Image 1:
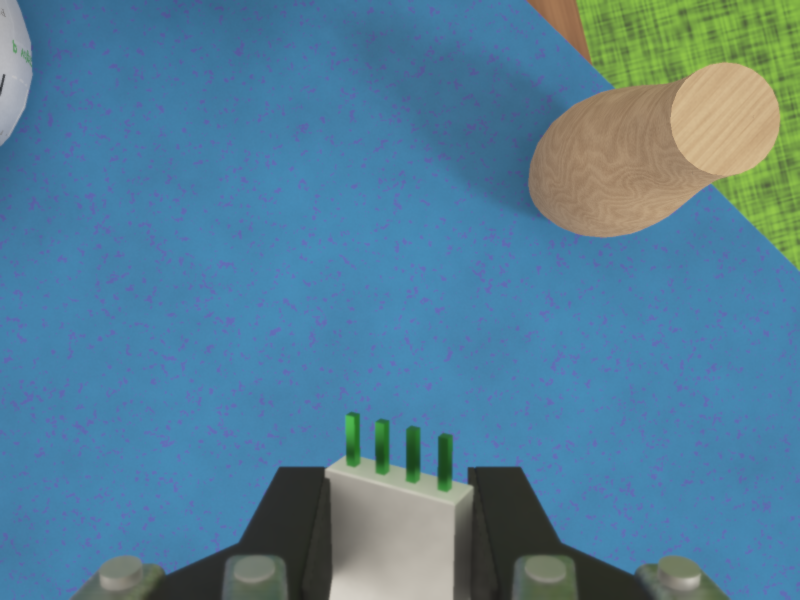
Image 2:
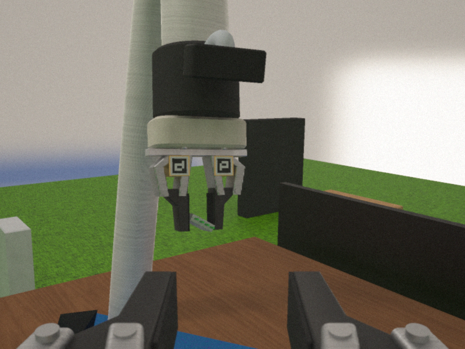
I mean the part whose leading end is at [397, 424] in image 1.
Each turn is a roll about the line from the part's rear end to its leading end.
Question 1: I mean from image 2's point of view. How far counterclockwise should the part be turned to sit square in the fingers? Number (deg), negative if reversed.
30
